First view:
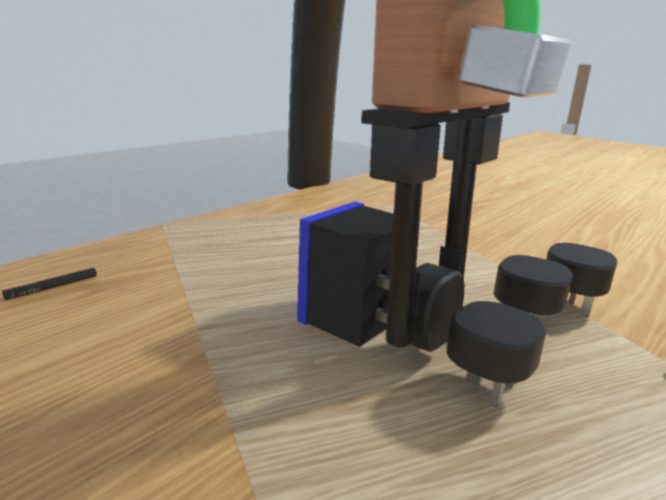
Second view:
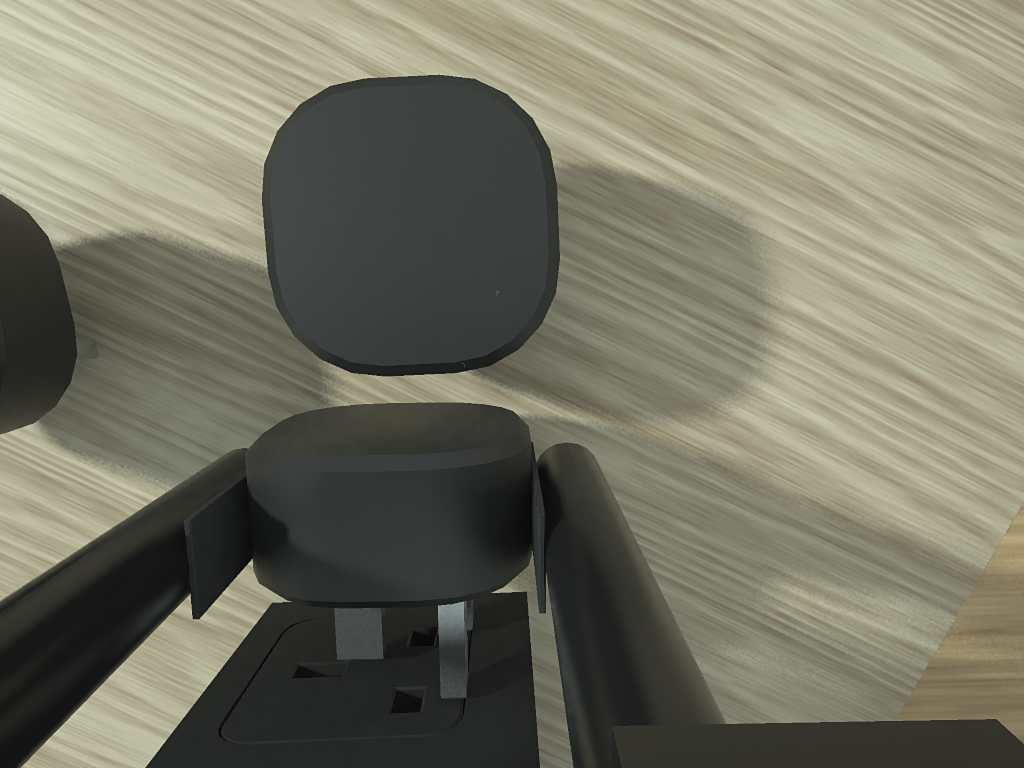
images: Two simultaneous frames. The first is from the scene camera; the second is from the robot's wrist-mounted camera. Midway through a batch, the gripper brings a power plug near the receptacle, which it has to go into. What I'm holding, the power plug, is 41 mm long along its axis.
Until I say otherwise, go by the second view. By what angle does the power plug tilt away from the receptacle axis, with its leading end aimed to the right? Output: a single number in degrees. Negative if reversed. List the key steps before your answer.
Leading end at (405, 654)
30 mm back along its center line: (398, 490)
If it were straight, that would be at (394, 488)
The difference has a component of 3.5 px to the right
At about 5.94 px/mm, that's 3.5 / 5.94 = 0.6 mm
Its tail end leans asin(0.6 / 30) = 1° that way, so its leading end points to the left
=> -1
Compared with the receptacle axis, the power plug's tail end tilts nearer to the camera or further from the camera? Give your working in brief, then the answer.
Leading end at (405, 654)
30 mm back along its center line: (398, 490)
If it were straight, that would be at (394, 488)
The difference has a component of 1.8 px nearer to the camera
At about 1.47 px/mm, that's 1.8 / 1.47 = 1.2 mm
Its tail end leans asin(1.2 / 30) = 2° that way, so its leading end points further from the camera
=> Nearer
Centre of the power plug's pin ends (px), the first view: (386, 291)
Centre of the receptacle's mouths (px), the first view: (390, 286)
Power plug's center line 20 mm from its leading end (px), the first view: (414, 301)
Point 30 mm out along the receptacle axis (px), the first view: (433, 301)
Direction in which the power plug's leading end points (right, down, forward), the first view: [-0.77, -0.24, 0.60]
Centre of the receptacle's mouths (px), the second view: (362, 667)
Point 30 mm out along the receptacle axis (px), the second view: (350, 501)
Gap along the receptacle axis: 1.8 mm
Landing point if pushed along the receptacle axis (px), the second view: (405, 664)
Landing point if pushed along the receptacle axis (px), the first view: (384, 290)
